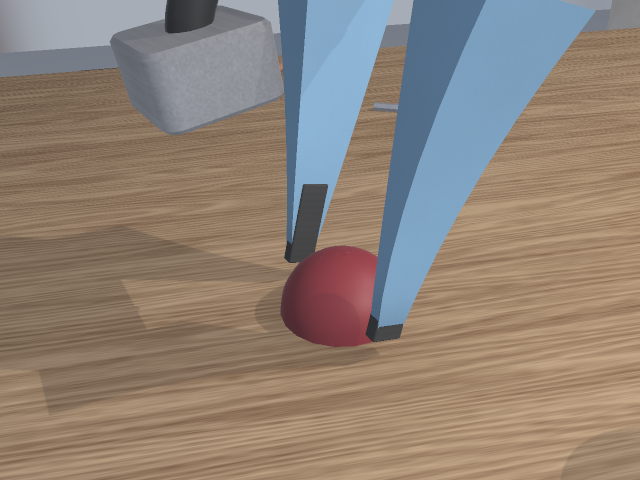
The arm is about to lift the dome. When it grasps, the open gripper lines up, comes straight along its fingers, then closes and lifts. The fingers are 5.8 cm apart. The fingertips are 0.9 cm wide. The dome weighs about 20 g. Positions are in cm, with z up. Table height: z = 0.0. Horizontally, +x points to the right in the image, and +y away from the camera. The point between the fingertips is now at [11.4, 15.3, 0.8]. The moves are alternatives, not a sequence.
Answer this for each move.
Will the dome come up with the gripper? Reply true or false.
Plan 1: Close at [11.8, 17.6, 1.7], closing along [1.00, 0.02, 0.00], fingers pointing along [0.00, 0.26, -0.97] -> false
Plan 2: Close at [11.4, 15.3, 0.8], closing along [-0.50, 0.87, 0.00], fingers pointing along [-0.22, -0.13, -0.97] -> true
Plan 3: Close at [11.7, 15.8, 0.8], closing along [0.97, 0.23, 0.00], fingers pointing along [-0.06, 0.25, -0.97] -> true
